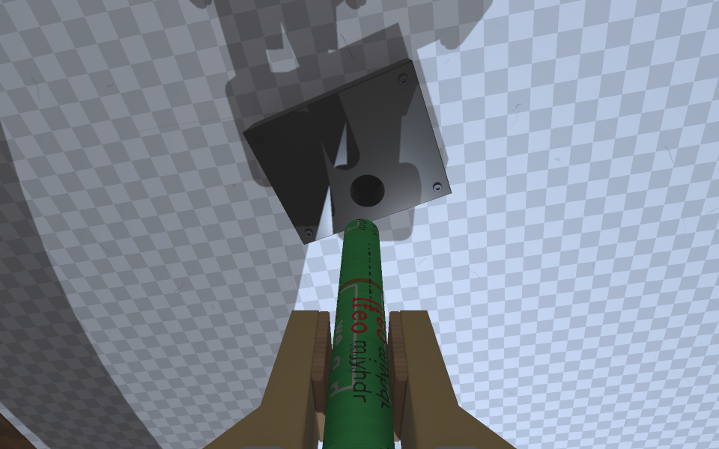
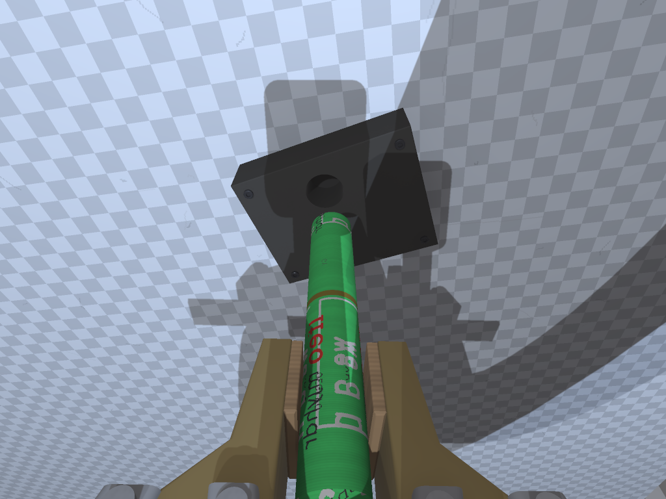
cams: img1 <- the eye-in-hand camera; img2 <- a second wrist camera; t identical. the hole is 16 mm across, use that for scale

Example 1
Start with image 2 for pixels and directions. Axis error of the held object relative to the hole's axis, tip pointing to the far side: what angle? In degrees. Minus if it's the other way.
+1
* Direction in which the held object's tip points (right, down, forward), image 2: [-0.01, -0.62, 0.78]
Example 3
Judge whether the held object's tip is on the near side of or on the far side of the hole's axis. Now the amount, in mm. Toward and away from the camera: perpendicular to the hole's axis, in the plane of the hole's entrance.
4.5 mm to the near side
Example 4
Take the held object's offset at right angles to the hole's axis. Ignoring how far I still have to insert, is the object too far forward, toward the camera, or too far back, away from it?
It's too far forward.
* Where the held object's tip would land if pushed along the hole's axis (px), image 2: (331, 182)
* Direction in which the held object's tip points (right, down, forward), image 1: [0.01, -0.48, 0.88]
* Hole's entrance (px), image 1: (367, 191)
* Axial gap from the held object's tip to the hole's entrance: 30.8 mm
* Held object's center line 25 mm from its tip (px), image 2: (331, 275)
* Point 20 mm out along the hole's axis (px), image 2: (323, 218)
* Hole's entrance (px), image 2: (324, 191)
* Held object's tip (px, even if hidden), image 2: (331, 226)
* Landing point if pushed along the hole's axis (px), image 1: (361, 200)
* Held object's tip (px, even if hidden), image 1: (361, 232)
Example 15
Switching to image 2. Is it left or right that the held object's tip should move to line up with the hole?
Left
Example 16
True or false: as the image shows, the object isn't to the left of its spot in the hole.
True
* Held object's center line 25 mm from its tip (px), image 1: (361, 270)
